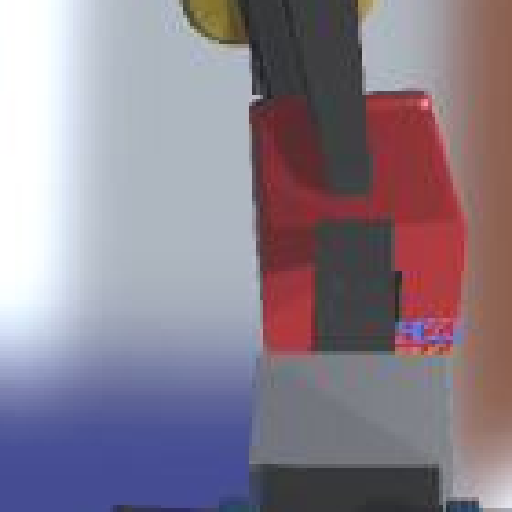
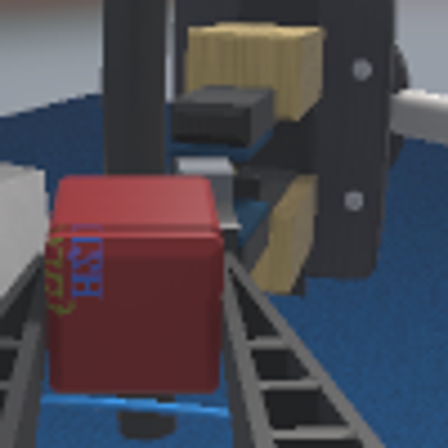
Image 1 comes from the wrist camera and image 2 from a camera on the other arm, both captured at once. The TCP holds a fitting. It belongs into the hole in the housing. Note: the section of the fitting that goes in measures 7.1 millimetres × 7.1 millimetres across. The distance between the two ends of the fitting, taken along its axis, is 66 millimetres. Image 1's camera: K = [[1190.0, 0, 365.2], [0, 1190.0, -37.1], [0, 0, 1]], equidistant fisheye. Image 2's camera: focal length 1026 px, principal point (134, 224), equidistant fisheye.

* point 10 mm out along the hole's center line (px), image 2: (134, 222)
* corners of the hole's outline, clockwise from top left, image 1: (324, 276), (402, 270), (399, 323), (324, 329)
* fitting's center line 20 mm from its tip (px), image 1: (352, 406)
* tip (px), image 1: (354, 243)
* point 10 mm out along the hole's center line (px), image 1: (375, 373)

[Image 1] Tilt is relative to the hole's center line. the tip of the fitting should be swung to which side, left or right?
left
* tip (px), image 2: (213, 249)
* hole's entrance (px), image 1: (362, 300)

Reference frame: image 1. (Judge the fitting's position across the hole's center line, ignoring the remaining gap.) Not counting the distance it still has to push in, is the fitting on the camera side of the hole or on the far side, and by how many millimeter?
On the camera side, 11.2 mm.
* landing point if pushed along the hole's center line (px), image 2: (214, 257)
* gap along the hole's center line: 3.0 mm
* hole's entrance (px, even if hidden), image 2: (134, 247)
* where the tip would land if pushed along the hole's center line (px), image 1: (350, 223)
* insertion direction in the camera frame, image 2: [0.00, 0.35, -0.94]
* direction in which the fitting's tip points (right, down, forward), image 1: [0.00, -0.49, 0.87]
